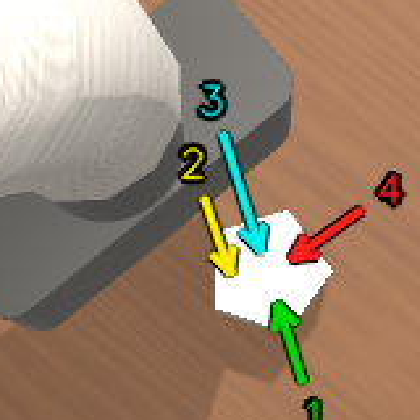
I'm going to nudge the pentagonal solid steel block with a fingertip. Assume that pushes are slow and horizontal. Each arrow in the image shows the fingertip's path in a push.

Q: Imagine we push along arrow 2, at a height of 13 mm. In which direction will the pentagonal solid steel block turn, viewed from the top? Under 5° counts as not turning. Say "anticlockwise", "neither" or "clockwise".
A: anticlockwise

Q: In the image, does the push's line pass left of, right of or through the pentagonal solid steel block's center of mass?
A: Left of it

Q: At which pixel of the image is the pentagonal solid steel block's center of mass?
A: [267, 273]

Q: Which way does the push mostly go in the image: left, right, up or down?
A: down
